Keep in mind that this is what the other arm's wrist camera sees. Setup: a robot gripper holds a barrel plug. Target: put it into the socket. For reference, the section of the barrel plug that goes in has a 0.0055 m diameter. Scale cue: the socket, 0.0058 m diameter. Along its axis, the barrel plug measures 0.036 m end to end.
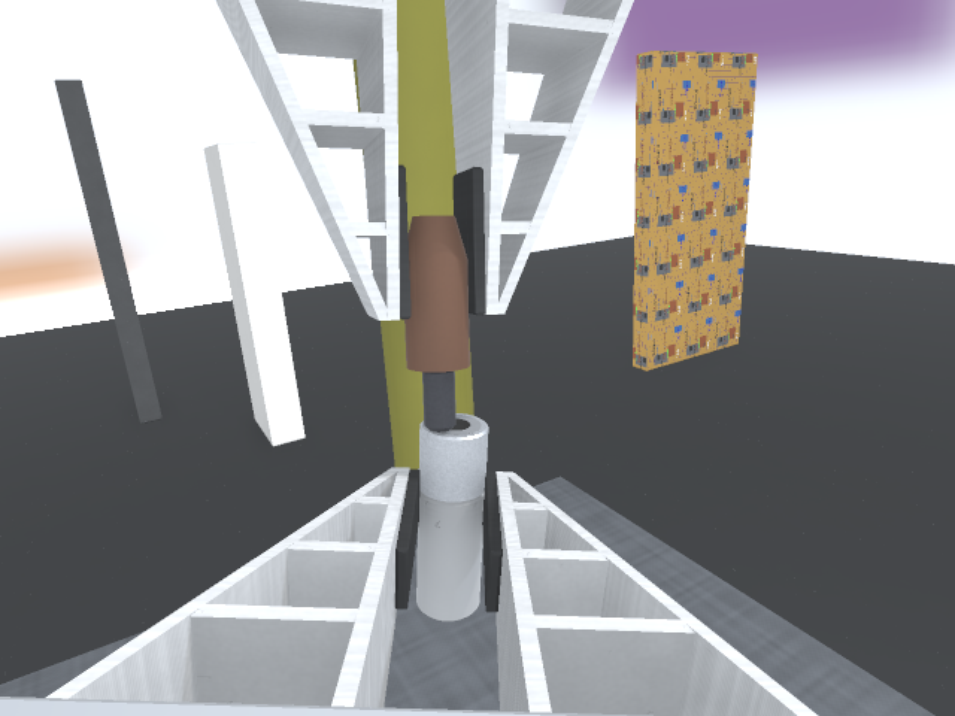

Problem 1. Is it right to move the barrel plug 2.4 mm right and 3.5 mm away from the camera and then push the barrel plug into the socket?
Not yet. Tilt the barrel plug's back end 3 degrees right and 7 degrees toward the camera, pivoting on its leading end. Then make that move, and slide it straight in.
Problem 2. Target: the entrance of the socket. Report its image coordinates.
[454, 424]
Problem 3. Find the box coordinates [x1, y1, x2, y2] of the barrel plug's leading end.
[429, 426, 451, 432]
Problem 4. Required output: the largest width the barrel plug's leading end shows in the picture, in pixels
22 px
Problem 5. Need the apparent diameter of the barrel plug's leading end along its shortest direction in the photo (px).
6 px
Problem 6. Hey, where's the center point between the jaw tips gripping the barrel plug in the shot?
[435, 314]
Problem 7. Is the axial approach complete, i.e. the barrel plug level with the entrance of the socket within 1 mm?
Yes
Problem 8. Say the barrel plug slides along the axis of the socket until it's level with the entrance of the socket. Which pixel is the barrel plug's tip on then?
[440, 431]
